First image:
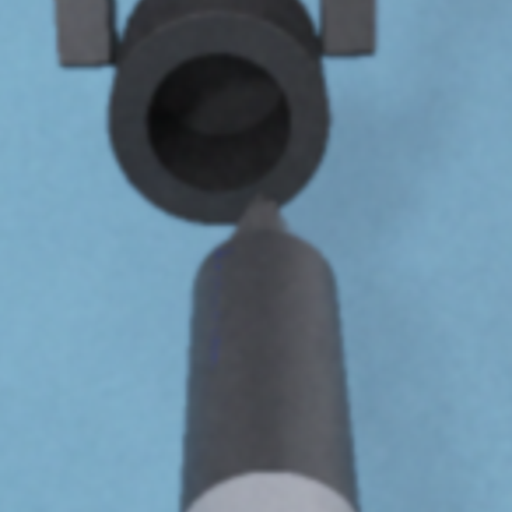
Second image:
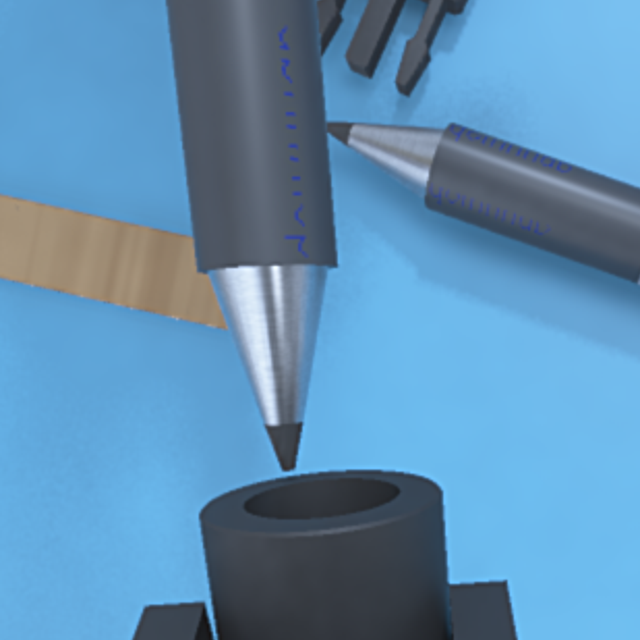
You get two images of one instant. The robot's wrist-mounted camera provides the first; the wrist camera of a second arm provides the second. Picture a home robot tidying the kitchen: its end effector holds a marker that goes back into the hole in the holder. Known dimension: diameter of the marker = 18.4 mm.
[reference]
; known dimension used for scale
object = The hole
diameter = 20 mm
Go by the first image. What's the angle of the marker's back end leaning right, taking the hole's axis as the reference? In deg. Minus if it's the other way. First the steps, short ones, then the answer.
Leading end at (262, 197)
50 mm back along its center line: (267, 399)
If it were straight, that would be at (270, 380)
The difference has a component of 3.8 px left
At about 8.95 px/mm, that's 3.8 / 8.95 = 0.4 mm
Its back end leans asin(0.4 / 50) = 0° that way
=> 0

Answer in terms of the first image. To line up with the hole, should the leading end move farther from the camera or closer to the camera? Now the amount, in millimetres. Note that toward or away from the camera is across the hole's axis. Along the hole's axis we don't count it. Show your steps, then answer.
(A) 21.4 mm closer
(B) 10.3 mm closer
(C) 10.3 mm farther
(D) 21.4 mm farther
The first image: leading end at (262, 197), hole at (218, 124)
The second image: leading end at (288, 470), hole at (322, 497)
Let g be the gap along the axis, d the offset away from the first image's camera, and s the offset to the right in the first image
s ≈ 6.0 mm
In the first image it looks 9.9 mm out along the axis: 0.36 g + 0.93 d - 0.04 s = 9.9
In the second image it looks 4.2 mm out along the axis: 0.97 g + 0.24 d + 0.04 s = 4.2
Solving: g = 1.5 mm, d = 10.3 mm
=> B

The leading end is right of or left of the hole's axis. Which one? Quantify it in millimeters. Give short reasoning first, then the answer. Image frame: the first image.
Leading end at (262, 197), hole at (218, 124)
Gap along the axis ≈ 1.6 mm
Pushed straight in, it lands at (262, 193)
Its miss has a component of 42.7 px right
Scale that way ≈ 7.18 px/mm
Offset = 42.7 / 7.18 = 5.9 mm
=> Right, 5.9 mm

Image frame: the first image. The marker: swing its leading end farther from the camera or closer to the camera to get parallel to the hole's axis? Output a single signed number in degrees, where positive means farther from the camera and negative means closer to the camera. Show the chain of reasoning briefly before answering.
Leading end at (262, 197)
50 mm back along its center line: (267, 399)
If it were straight, that would be at (270, 380)
The difference has a component of 19.1 px farther from the camera
At about 7.72 px/mm, that's 19.1 / 7.72 = 2.5 mm
Its back end leans asin(2.5 / 50) = 3° that way, so its leading end points closer to the camera
=> 3
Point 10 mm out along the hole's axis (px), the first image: (218, 152)
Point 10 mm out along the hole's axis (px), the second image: (314, 420)
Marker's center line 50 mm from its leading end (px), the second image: (250, 81)
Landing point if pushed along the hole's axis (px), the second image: (289, 481)
